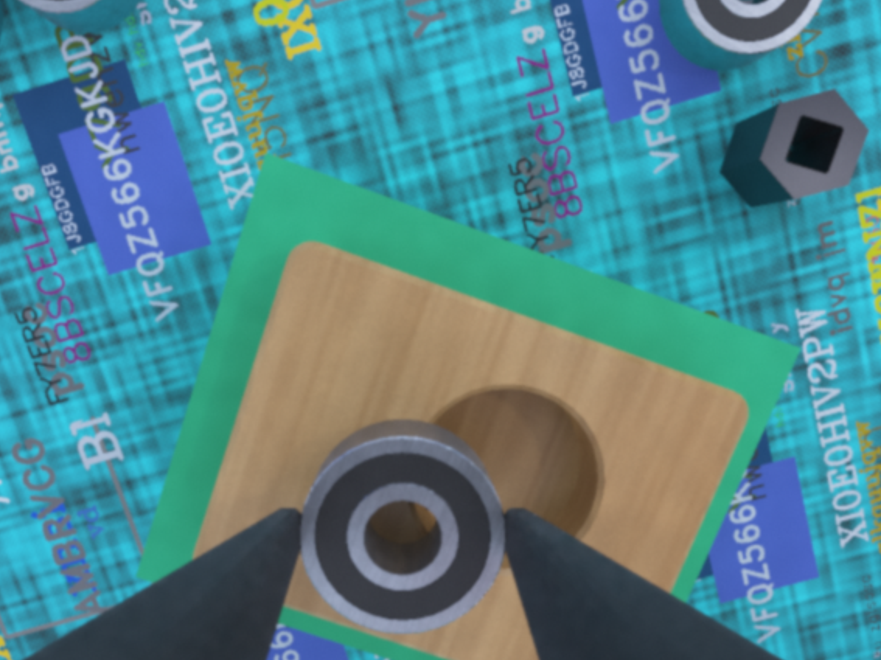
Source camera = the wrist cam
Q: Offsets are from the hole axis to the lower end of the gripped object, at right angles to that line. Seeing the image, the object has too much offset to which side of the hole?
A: The left
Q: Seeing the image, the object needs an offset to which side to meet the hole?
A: The right
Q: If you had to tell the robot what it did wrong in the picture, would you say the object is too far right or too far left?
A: I'd say it's too far left.
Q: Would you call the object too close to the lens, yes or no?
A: No
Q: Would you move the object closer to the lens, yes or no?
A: Yes
